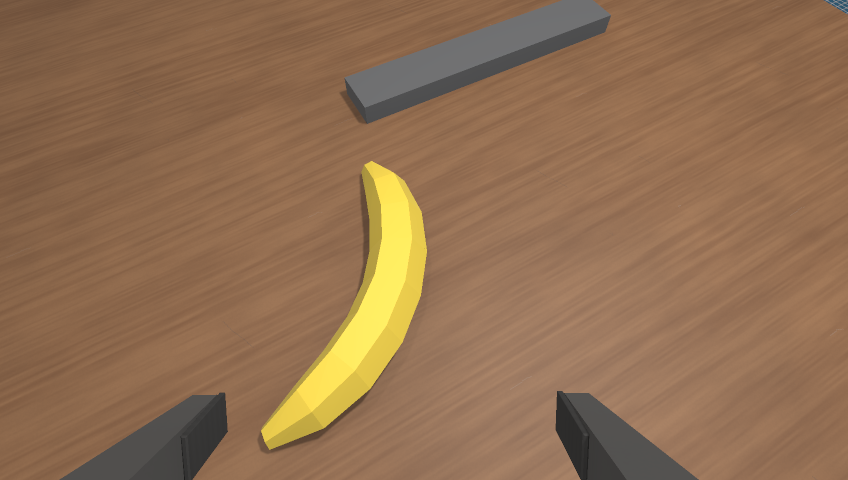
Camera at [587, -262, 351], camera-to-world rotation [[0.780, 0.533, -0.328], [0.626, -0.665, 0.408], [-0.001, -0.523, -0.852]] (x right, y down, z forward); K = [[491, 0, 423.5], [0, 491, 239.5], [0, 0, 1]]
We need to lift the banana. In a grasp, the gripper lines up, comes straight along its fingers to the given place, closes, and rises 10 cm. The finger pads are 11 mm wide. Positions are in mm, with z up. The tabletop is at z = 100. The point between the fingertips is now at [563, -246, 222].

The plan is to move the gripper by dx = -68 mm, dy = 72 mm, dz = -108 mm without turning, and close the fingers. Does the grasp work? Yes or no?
Yes

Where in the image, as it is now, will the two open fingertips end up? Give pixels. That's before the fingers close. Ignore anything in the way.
[318, 269] and [470, 268]
